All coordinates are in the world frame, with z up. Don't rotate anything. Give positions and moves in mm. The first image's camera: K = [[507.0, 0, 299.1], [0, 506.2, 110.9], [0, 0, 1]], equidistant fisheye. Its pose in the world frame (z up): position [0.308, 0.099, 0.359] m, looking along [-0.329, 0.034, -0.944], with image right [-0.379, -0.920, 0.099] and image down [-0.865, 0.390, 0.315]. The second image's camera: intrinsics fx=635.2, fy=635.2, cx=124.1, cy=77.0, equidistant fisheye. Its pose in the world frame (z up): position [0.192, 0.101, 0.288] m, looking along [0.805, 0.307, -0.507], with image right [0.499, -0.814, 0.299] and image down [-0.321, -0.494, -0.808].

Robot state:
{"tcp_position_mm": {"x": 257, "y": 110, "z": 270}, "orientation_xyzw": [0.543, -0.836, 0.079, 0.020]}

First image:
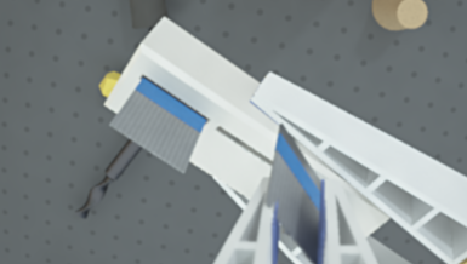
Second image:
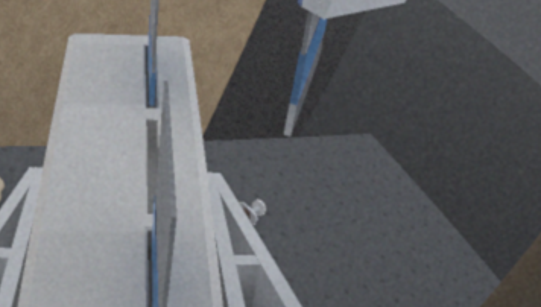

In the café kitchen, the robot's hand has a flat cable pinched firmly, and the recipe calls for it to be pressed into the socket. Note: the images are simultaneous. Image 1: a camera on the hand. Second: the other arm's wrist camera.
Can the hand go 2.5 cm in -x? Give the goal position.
{"x": 232, "y": 110, "z": 270}
